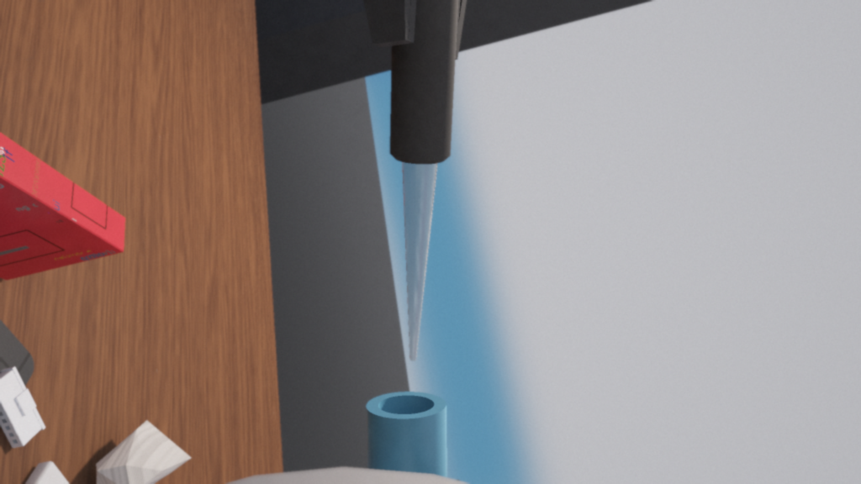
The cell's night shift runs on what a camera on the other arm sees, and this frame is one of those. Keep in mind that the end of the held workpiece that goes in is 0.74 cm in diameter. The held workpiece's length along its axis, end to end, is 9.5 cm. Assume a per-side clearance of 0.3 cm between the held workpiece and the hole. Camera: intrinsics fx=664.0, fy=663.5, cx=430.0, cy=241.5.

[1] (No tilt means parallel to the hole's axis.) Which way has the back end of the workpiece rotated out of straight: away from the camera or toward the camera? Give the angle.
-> Toward the camera, 15°
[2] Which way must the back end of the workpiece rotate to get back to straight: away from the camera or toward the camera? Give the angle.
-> Away from the camera, 15°
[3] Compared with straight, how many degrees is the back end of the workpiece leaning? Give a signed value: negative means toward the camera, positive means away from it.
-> -15°
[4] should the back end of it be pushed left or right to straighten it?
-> left
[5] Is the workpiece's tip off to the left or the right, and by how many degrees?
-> The left, 2°
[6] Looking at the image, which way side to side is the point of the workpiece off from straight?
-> Left
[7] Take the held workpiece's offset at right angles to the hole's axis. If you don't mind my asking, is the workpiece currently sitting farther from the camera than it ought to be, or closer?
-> closer
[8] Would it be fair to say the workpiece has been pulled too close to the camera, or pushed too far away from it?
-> pulled
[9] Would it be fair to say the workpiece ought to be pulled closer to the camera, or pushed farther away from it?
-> pushed
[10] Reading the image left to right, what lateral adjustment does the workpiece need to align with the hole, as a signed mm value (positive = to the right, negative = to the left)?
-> -1.7 mm
